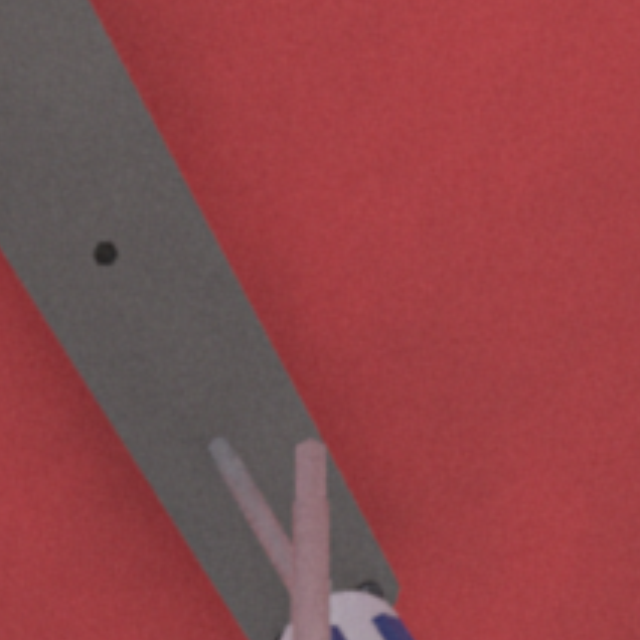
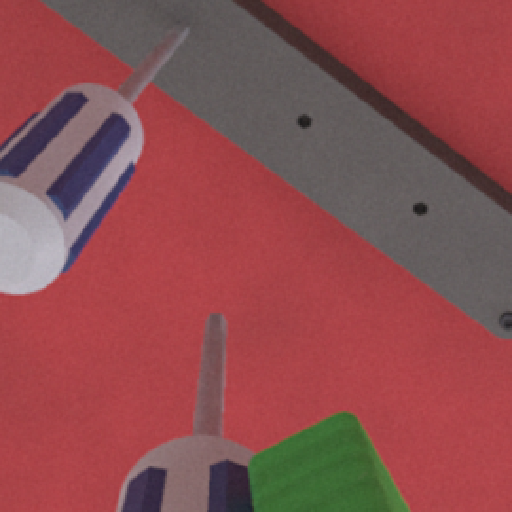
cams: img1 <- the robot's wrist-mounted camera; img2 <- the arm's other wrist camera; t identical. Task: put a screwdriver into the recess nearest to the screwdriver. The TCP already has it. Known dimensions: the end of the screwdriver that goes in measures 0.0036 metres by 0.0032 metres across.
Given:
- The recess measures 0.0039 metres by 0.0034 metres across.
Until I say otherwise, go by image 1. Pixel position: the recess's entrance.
[105, 254]
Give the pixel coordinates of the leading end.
[310, 452]
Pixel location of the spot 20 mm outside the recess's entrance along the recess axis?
[133, 300]
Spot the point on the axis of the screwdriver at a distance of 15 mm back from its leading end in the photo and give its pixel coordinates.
[310, 535]
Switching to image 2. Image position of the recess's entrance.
[304, 121]
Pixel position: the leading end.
[215, 321]
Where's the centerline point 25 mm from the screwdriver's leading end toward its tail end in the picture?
[212, 369]
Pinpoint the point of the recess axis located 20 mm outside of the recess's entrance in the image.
[292, 153]
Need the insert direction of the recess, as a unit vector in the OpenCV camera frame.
[0.16, -0.51, 0.84]
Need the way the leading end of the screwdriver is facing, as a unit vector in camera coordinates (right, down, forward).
[-0.03, -0.28, 0.96]
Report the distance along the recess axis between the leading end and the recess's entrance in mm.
81 mm
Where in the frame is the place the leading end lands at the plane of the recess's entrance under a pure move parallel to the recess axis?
[283, 145]
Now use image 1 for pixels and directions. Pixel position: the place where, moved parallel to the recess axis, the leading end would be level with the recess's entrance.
[152, 226]
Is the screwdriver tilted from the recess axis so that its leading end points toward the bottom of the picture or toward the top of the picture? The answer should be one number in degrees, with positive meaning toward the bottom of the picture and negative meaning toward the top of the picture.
-8
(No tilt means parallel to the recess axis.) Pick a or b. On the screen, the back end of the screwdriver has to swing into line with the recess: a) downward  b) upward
b
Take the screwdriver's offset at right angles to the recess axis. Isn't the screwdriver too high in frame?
Yes
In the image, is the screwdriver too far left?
No
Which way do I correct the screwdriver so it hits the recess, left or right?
left
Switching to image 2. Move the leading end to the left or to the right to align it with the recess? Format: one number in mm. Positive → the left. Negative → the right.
-3
